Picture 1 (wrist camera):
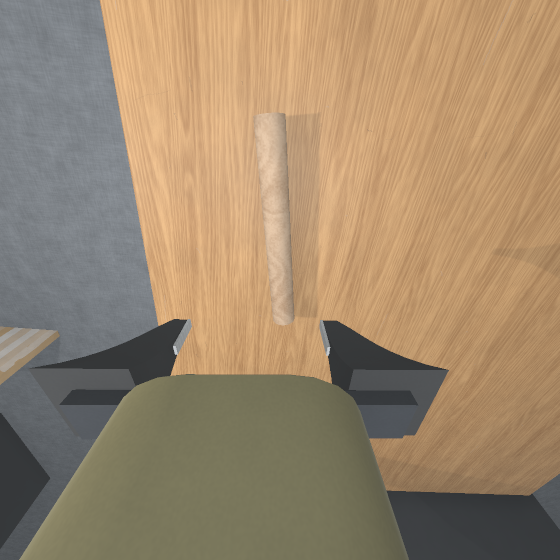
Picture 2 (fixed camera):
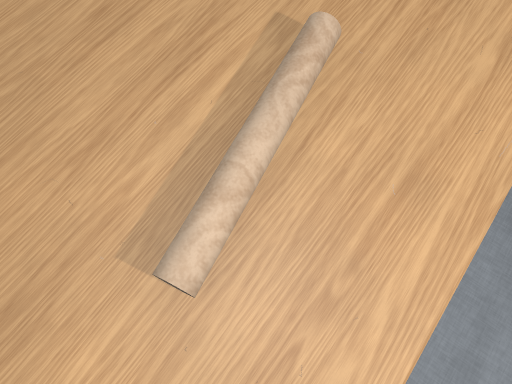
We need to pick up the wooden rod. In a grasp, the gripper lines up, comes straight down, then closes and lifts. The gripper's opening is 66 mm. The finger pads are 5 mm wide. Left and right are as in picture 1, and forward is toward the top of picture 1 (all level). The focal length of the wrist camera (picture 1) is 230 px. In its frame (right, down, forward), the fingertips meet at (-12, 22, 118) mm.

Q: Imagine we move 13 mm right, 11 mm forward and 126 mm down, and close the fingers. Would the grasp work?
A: No.

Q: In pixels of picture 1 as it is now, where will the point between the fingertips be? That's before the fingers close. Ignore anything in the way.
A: (278, 232)

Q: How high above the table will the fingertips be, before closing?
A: 31 mm
